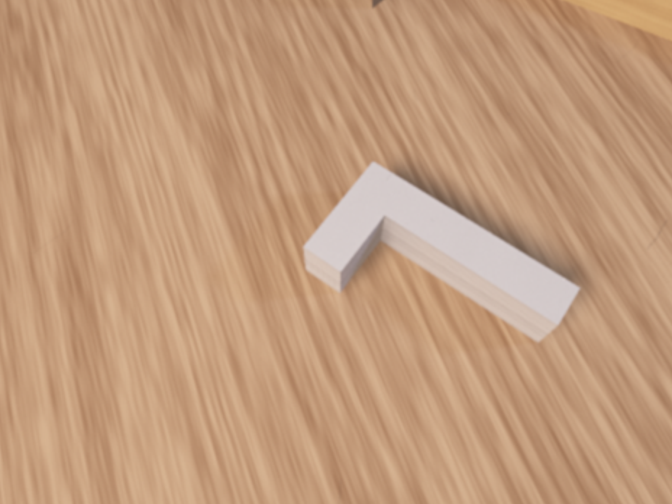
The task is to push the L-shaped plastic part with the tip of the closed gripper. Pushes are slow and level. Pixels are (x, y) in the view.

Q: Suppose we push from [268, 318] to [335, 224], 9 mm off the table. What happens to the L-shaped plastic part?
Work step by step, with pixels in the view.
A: In the view, it goes mostly up.
The center of mass is at [427, 248].
The push's line passes left of the center of mass.
Pushing up, left of the center of mass, turns it clockwise.
Answer: It slides, and turns clockwise by about 20° (seen from above).
